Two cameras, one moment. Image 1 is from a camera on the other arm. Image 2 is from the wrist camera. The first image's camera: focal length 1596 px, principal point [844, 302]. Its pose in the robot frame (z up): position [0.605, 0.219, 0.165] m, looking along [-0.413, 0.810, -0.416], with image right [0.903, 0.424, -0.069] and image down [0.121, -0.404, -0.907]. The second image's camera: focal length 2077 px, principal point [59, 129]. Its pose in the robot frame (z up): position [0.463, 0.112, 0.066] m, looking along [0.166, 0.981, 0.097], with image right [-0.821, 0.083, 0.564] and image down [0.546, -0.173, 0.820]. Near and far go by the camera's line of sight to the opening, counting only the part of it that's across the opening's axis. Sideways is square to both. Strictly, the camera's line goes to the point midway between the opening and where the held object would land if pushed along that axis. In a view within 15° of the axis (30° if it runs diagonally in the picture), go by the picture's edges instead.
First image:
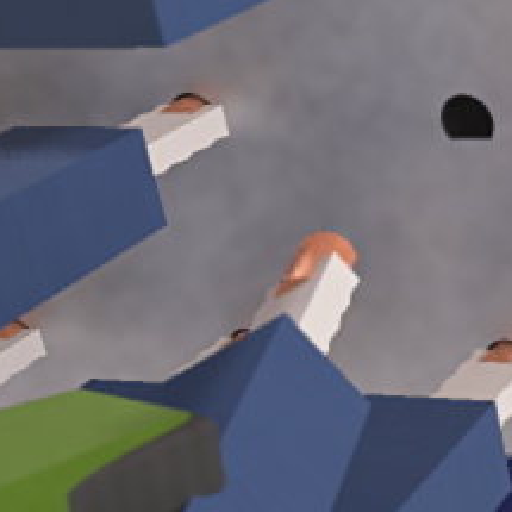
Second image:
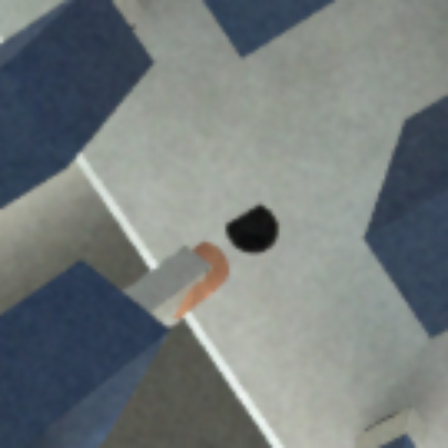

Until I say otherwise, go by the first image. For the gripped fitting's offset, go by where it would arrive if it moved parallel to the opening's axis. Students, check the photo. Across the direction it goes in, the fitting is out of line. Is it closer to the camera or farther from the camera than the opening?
Farther
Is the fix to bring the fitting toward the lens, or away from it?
Toward the lens, 4.7 mm.
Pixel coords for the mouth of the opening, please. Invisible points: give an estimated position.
[467, 122]
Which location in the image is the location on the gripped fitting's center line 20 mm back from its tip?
[272, 370]
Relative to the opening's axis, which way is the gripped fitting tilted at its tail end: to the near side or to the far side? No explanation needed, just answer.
near side
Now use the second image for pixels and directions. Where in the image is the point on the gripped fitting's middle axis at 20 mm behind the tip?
[114, 334]
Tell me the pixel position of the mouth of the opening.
[251, 228]
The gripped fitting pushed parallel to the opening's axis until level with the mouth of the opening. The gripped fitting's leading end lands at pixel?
[249, 186]
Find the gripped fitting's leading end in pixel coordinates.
[206, 264]
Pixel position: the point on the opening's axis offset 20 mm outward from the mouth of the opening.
[222, 287]
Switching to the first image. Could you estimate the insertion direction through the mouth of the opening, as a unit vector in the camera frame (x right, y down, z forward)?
[0.23, -0.42, 0.88]
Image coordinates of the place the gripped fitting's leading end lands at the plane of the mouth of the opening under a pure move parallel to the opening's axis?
[452, 160]
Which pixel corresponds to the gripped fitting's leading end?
[328, 255]
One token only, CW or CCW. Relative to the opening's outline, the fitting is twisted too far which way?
CCW
